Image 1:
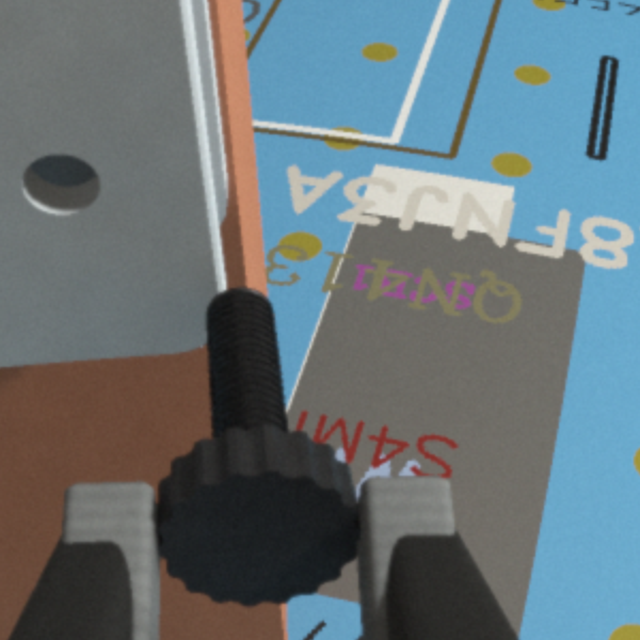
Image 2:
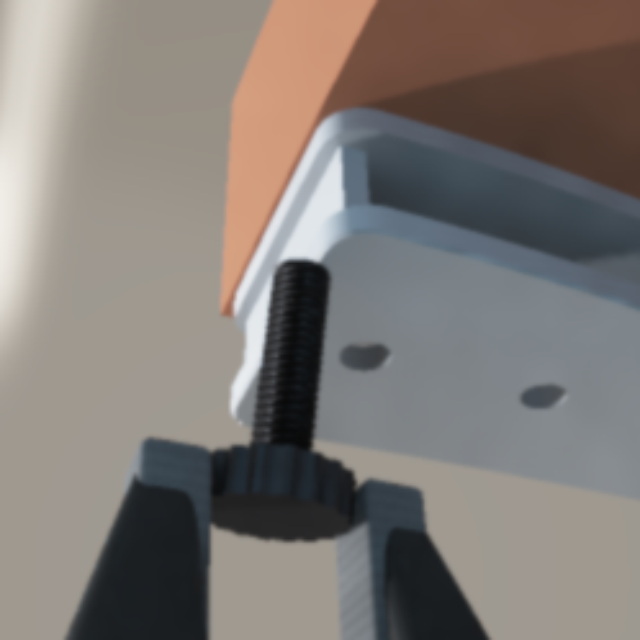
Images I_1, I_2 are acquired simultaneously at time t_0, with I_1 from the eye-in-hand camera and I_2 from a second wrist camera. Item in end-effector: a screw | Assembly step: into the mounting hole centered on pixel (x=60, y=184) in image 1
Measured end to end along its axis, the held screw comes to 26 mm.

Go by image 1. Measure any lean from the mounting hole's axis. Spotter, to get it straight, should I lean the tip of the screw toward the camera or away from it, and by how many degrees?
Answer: Toward the camera, 8.2°

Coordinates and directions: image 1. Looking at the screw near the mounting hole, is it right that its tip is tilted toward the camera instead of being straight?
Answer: No

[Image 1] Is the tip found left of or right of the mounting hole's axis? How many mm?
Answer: 15.4 mm right

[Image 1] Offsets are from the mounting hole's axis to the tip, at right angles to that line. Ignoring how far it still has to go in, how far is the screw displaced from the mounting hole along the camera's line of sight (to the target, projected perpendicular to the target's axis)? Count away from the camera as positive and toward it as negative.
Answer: +11.7 mm

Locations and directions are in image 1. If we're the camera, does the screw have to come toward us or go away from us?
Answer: toward us

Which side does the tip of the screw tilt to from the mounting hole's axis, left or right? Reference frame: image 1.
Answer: Left

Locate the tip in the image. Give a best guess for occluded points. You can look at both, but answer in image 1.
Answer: x=239, y=312

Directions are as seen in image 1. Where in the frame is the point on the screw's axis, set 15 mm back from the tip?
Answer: x=250, y=431

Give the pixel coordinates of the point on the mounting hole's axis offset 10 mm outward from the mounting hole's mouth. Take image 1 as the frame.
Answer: x=46, y=270

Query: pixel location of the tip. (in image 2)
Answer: x=302, y=272

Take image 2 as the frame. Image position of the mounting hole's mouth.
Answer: x=365, y=356

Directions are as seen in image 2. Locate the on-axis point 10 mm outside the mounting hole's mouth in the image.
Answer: x=368, y=429

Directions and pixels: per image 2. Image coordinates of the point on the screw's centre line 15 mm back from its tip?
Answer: x=286, y=405

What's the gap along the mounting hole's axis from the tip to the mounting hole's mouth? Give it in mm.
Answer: 1.7 mm

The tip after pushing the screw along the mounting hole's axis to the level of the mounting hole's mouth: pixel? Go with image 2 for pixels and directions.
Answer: x=302, y=260

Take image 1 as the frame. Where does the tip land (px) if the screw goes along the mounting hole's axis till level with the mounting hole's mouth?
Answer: x=239, y=299

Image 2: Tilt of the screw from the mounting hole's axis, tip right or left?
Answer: Right

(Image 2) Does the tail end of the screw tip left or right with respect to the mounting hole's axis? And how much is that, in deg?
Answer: 6.2 degrees left
